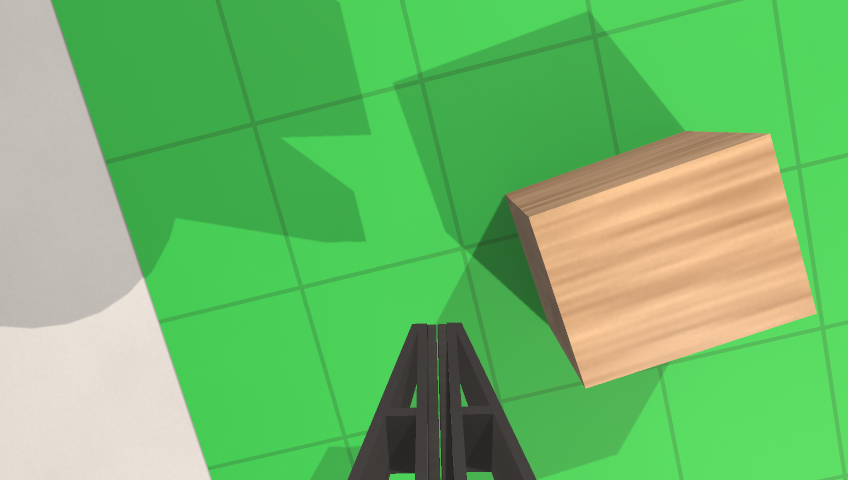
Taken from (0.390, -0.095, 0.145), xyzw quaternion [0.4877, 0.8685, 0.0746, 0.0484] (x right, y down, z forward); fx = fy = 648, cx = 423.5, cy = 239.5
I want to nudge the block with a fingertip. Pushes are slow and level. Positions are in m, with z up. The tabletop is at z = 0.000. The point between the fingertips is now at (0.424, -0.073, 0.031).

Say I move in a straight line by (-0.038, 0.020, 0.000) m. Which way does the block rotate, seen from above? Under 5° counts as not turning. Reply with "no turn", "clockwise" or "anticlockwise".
clockwise

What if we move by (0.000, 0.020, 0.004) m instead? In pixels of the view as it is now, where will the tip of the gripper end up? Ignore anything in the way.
(531, 406)
